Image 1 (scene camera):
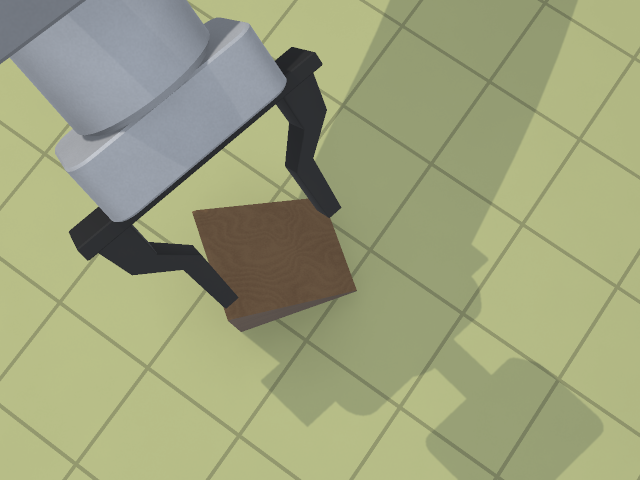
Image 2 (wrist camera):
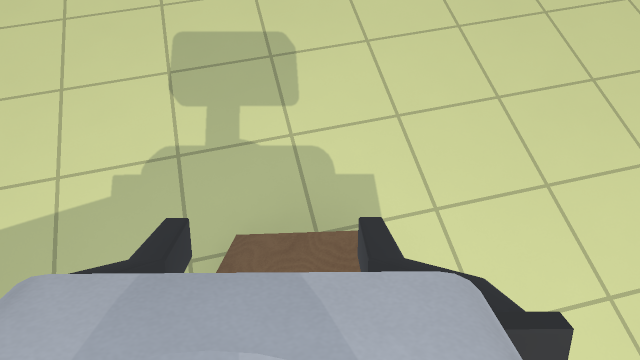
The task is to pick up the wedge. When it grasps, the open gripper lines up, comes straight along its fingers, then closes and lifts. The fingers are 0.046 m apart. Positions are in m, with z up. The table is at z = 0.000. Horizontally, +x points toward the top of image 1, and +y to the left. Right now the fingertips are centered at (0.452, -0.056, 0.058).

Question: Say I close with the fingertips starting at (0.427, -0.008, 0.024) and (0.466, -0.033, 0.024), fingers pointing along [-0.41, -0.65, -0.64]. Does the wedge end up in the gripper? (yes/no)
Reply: no
